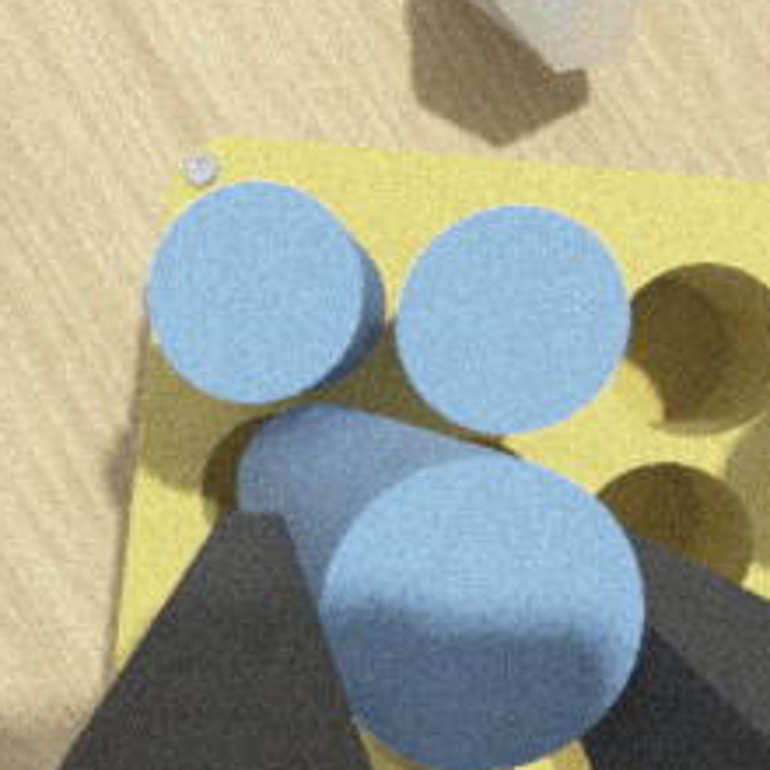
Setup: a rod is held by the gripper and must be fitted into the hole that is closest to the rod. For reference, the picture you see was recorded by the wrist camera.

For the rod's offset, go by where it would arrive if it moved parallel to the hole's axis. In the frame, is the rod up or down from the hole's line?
It's up from the line in the frame.

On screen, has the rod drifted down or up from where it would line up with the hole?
Up

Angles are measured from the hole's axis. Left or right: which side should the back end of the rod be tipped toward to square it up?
Left

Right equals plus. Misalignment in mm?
7.4 mm
